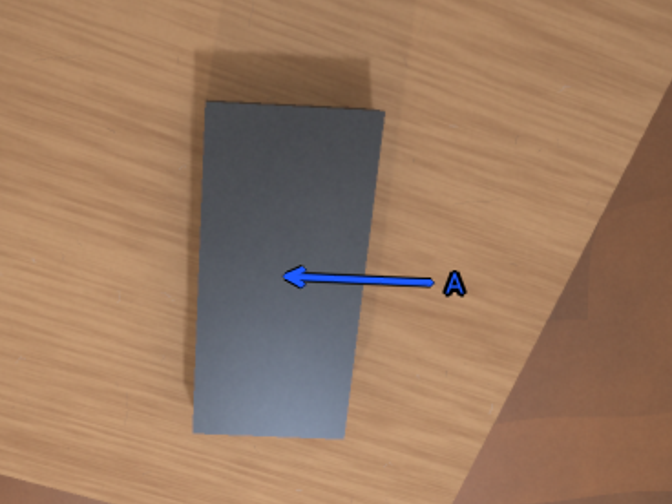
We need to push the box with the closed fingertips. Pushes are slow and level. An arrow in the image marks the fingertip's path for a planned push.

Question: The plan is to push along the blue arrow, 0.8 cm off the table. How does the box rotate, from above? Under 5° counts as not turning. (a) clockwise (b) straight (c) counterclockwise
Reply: b
